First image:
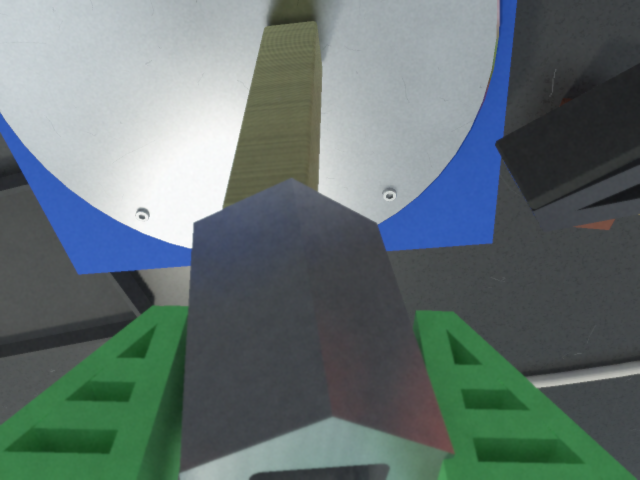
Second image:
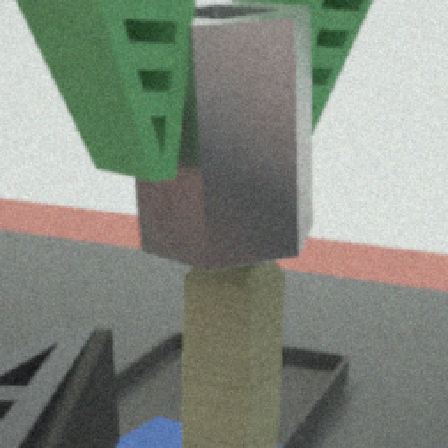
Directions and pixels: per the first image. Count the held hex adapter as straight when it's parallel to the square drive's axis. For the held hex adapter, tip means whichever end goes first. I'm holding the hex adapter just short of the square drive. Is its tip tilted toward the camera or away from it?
Away from the camera.

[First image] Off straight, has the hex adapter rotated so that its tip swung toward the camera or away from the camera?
Away from the camera

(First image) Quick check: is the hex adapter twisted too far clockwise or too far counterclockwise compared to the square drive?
clockwise

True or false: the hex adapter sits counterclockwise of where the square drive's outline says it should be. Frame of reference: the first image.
False.

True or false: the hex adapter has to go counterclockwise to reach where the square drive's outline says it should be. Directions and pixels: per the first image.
True.

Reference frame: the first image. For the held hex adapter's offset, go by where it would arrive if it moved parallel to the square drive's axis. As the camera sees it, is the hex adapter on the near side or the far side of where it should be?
the near side

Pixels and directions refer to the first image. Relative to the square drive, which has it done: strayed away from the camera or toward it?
toward

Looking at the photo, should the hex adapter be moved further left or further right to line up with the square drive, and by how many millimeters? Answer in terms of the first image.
Further left, 2 mm

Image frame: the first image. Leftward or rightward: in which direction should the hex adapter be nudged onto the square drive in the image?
Leftward

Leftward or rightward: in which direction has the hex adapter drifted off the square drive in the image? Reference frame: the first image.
Rightward

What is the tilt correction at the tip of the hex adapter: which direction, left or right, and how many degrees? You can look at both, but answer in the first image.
Right, 8°

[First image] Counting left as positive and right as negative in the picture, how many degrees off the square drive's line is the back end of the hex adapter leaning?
-8°

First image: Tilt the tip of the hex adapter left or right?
Right
